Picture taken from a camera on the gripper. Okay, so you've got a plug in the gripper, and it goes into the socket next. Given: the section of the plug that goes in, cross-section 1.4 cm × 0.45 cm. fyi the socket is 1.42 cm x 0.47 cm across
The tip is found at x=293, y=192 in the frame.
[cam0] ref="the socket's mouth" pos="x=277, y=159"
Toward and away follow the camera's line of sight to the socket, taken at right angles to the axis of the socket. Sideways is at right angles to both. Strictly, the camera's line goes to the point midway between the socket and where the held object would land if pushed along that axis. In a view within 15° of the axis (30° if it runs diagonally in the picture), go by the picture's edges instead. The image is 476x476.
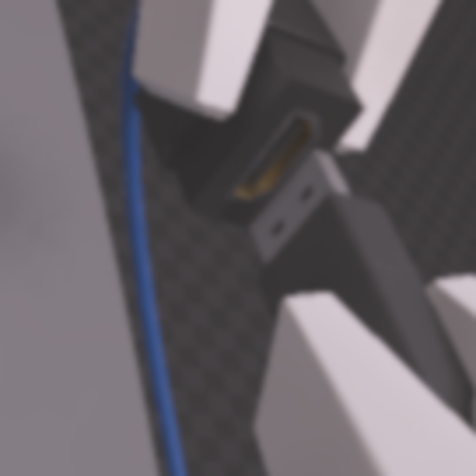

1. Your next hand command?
It's lined up and straight, so guide it straight in.
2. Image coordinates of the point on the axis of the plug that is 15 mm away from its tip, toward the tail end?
x=334, y=276
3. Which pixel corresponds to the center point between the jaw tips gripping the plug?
x=362, y=347
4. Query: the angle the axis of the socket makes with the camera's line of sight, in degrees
48
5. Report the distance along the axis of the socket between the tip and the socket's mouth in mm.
6.3 mm
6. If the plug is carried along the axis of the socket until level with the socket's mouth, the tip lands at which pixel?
x=277, y=159
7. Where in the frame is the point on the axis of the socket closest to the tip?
x=294, y=192
